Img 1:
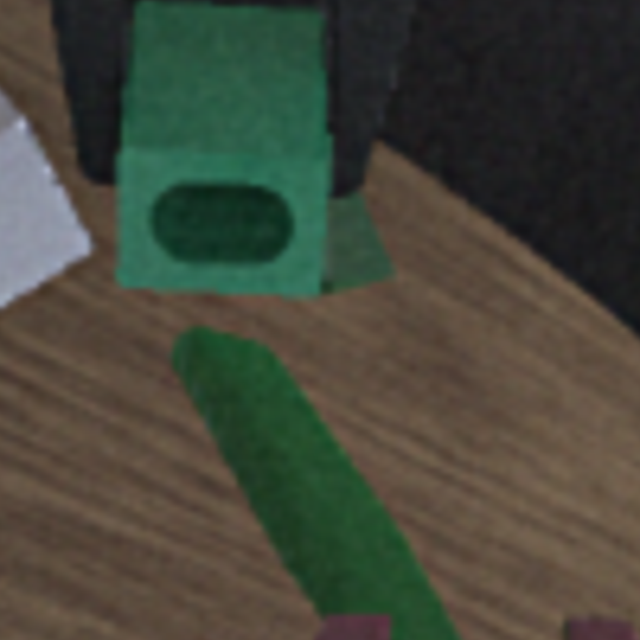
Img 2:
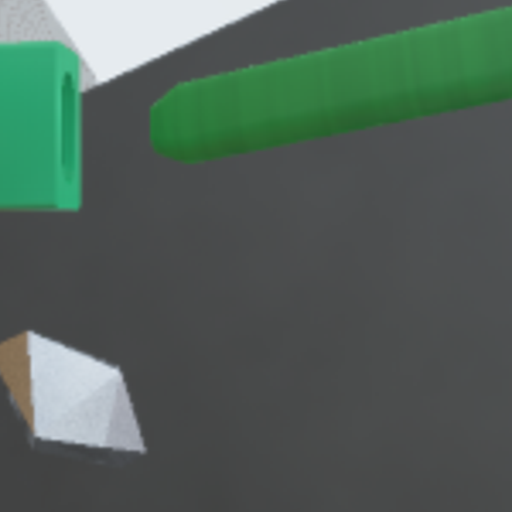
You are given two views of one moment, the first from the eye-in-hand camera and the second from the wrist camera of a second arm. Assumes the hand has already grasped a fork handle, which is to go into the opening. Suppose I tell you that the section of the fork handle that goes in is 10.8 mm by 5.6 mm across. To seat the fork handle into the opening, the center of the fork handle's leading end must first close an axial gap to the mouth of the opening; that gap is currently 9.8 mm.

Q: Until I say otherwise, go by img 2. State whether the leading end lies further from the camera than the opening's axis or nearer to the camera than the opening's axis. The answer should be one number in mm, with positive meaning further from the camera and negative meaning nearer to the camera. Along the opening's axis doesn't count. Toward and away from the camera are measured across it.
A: 8
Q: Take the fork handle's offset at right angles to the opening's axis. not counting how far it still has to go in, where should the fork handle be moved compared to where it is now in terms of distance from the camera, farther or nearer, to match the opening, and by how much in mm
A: nearer, 8 mm
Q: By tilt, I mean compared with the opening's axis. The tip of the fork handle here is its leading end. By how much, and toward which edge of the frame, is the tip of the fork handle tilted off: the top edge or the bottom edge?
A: 11° toward the bottom edge
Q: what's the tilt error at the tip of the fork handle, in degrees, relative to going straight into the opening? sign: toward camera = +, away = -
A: -14°
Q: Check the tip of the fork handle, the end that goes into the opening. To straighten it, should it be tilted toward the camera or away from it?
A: Toward the camera
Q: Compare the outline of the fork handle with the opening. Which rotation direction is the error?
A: Clockwise
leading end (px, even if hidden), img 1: (218, 351)
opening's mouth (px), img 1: (221, 224)
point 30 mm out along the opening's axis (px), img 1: (217, 382)
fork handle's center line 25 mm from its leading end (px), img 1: (266, 427)
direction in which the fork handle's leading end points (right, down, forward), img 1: [-0.20, -0.39, 0.90]
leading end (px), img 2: (155, 130)
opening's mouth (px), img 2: (68, 128)
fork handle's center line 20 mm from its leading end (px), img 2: (304, 97)
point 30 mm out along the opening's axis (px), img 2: (314, 124)
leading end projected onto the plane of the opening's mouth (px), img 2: (81, 131)
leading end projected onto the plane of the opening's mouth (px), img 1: (219, 301)
